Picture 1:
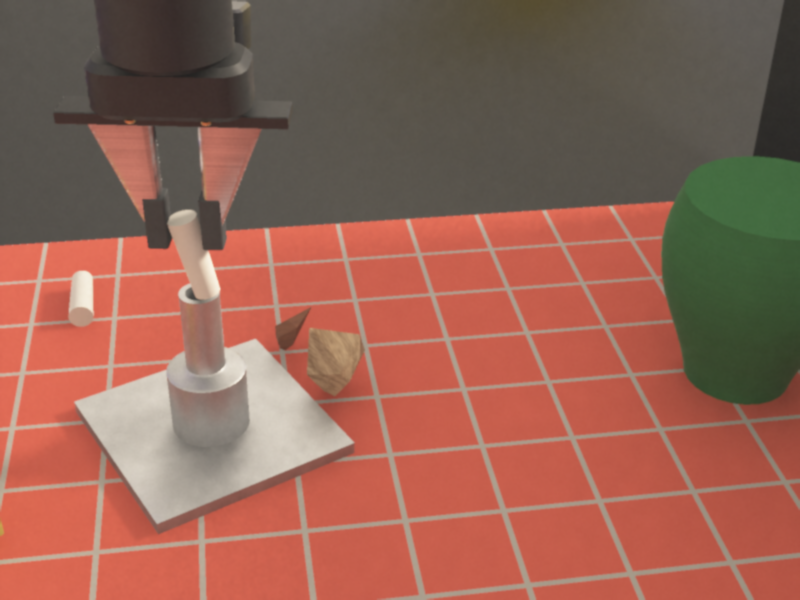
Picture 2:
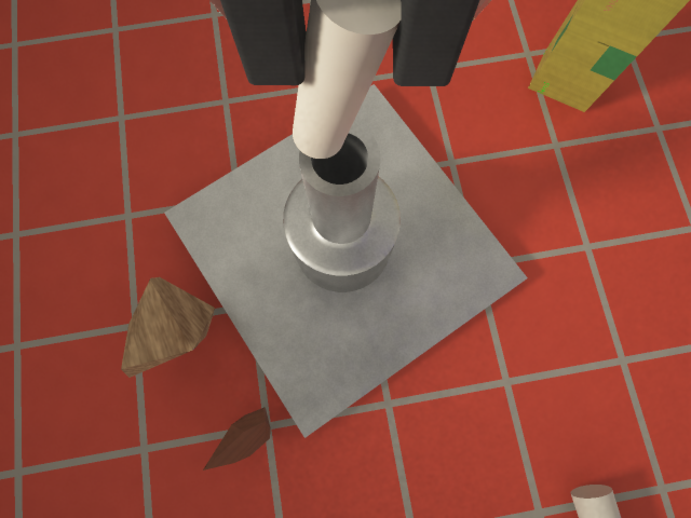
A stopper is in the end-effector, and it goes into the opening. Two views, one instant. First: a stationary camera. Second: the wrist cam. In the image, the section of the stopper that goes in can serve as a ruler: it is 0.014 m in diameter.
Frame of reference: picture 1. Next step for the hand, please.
Swing the stopper's rear end 12 degrees right, pivoting on its tip. Move the stopper 4.2 mm left and 5.4 mm away from the camera. Then slide it straight in.
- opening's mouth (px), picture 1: [199, 292]
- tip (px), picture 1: [207, 292]
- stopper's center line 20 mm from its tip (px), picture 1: [195, 259]
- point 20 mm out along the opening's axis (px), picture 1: [195, 259]
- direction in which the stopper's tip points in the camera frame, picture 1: [0.19, 0.81, 0.55]
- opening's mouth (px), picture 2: [339, 157]
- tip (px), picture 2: [318, 135]
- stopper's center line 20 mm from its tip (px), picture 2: [332, 86]
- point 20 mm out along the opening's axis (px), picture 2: [338, 115]
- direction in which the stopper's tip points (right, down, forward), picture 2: [-0.21, 0.24, 0.95]
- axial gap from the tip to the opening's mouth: 3.4 mm
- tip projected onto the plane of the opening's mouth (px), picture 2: [319, 141]
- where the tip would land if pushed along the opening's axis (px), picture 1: [208, 297]
